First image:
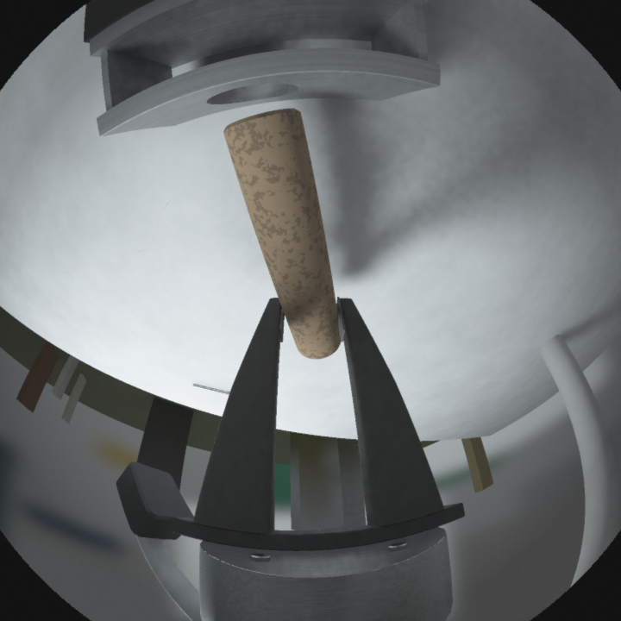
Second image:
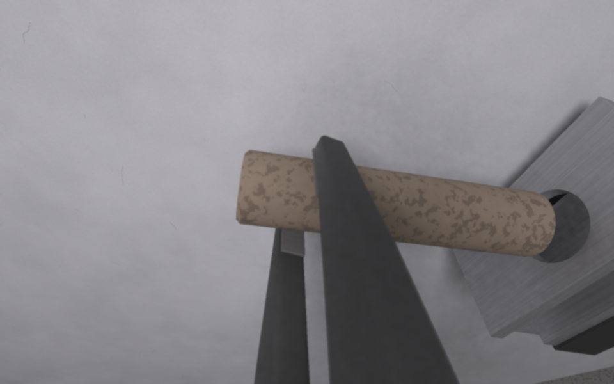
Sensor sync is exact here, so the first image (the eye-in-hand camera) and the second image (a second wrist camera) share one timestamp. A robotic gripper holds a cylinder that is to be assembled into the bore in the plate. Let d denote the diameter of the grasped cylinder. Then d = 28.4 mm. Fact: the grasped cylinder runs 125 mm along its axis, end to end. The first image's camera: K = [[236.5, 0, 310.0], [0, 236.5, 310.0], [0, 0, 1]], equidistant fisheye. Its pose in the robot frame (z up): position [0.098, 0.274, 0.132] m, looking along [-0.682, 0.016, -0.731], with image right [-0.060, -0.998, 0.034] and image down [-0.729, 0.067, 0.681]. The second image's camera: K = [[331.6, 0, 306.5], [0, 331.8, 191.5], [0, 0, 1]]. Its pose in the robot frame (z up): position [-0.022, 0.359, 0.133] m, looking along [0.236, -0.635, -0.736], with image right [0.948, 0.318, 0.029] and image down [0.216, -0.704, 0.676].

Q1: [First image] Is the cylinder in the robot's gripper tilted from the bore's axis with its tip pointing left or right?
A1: Left
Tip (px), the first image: (260, 116)
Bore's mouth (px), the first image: (252, 94)
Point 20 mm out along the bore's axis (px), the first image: (258, 143)
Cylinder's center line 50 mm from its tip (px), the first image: (290, 232)
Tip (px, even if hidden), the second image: (529, 224)
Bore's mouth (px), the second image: (550, 225)
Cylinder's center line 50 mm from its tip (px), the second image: (422, 210)
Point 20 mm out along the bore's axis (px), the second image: (513, 216)
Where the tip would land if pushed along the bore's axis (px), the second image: (546, 228)
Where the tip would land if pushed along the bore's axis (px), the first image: (258, 93)
